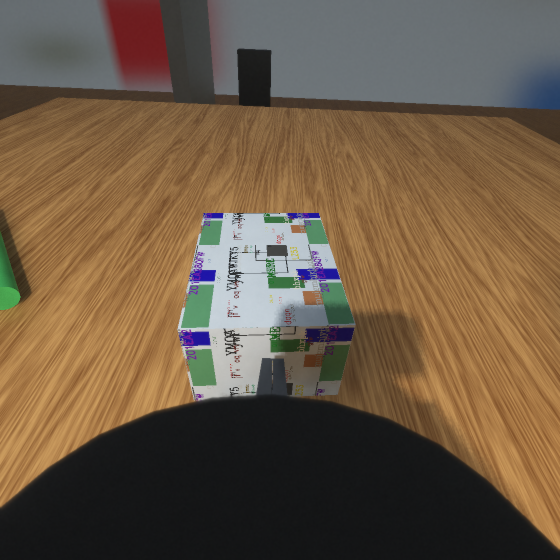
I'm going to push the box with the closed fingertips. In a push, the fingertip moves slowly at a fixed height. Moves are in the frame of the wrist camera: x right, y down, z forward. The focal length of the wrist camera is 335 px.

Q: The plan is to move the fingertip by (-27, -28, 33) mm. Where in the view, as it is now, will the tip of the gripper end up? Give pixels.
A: (226, 312)

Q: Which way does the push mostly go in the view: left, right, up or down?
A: up

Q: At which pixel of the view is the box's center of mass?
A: (264, 295)

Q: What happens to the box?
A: It slides, and turns clockwise by about 10° (seen from above).

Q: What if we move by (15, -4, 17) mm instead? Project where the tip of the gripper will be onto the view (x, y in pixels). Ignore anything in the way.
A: (302, 362)

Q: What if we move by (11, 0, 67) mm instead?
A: (291, 349)

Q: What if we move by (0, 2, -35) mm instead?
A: (270, 412)

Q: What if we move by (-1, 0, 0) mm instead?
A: (270, 379)
